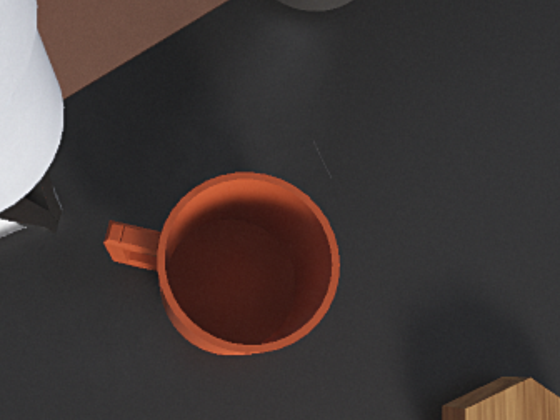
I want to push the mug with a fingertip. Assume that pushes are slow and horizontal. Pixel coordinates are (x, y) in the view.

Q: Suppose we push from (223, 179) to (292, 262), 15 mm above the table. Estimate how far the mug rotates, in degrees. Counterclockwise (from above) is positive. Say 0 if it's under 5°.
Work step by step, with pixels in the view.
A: In the view, it goes mostly down.
The center of mass is at (226, 272). Projected to the push's height, it's at (222, 277).
The push's line passes right of the center of mass.
Pushing down, right of the center of mass, turns it clockwise.
Answer: -56
